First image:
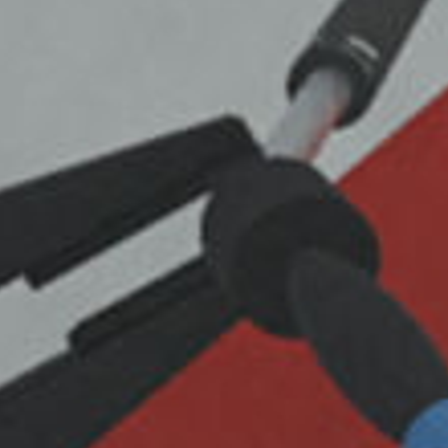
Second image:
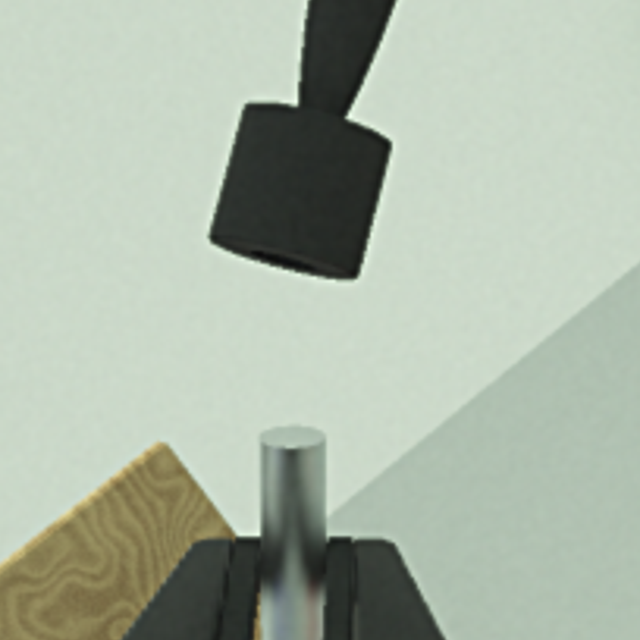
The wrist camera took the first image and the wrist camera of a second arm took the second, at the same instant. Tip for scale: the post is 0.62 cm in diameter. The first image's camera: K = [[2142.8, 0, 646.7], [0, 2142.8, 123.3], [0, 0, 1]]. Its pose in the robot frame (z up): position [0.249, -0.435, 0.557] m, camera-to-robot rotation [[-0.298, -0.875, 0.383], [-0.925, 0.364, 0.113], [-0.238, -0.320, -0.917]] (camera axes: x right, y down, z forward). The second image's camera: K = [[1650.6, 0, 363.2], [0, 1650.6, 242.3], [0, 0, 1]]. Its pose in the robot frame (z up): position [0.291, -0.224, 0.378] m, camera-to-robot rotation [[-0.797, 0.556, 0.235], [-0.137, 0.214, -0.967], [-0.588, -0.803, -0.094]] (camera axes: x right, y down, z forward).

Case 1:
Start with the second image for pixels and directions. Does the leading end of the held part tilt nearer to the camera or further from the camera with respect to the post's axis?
nearer

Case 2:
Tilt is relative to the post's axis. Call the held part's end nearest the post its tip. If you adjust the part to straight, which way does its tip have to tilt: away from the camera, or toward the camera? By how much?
Away from the camera, 20.2 degrees

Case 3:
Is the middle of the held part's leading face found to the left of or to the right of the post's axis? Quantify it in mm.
left, 0.7 mm

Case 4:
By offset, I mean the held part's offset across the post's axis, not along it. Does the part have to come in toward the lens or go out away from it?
in

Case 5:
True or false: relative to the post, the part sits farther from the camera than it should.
True

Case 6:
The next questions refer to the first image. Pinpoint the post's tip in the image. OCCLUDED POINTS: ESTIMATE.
[241, 225]

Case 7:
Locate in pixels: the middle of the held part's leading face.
[271, 224]

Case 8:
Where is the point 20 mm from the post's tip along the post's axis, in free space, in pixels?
[201, 287]

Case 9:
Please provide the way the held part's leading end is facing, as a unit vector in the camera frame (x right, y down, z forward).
[-0.41, -0.28, 0.87]

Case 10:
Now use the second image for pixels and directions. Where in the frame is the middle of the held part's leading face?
[282, 260]

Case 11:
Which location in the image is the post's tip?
[292, 436]

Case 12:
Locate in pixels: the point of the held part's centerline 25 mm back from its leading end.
[349, 8]

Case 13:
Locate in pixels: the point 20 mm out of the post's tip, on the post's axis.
[290, 220]

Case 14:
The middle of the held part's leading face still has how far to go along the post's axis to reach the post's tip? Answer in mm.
14.6 mm

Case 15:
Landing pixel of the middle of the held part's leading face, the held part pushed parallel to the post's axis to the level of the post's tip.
[284, 409]

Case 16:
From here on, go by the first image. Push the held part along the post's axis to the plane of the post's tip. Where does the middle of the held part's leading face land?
[296, 182]

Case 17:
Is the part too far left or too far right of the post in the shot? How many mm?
Right, 6.1 mm

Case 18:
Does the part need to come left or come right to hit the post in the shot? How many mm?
Left, 6.1 mm
